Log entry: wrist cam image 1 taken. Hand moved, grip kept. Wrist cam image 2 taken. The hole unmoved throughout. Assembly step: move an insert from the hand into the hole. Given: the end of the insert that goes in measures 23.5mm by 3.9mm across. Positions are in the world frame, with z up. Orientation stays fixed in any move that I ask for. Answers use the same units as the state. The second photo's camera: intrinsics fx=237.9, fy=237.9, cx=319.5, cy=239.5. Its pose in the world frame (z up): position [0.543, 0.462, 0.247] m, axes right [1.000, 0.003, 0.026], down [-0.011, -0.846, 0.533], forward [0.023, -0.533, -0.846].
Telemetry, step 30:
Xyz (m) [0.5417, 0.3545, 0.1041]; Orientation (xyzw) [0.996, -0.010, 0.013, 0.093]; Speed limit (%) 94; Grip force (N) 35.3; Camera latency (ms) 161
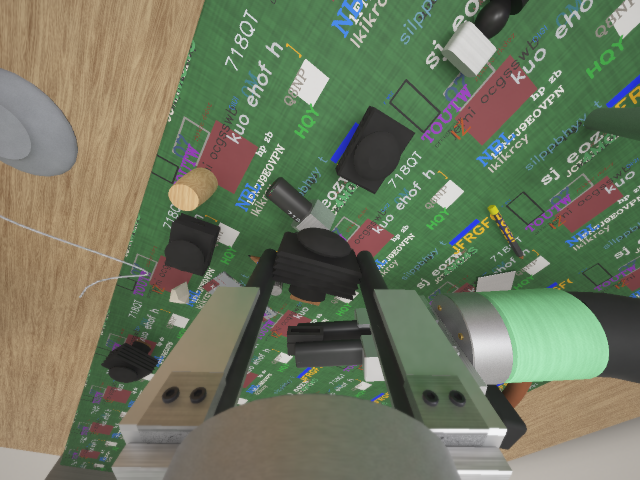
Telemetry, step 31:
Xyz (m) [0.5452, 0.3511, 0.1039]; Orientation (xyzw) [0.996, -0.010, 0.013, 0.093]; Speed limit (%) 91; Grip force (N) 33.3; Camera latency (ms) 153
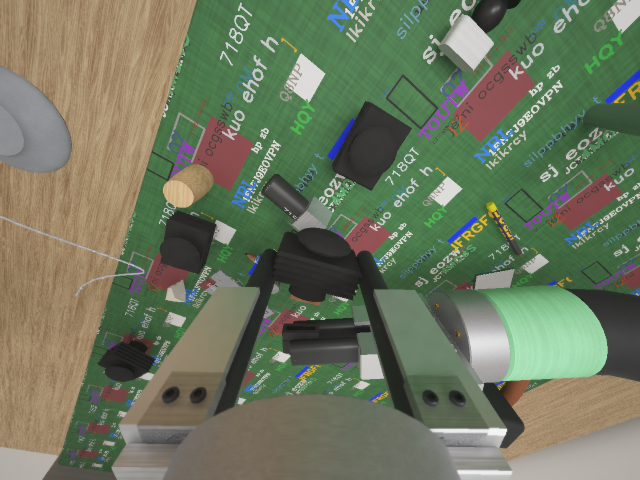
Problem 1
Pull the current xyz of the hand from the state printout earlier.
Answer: [0.5452, 0.3511, 0.1039]
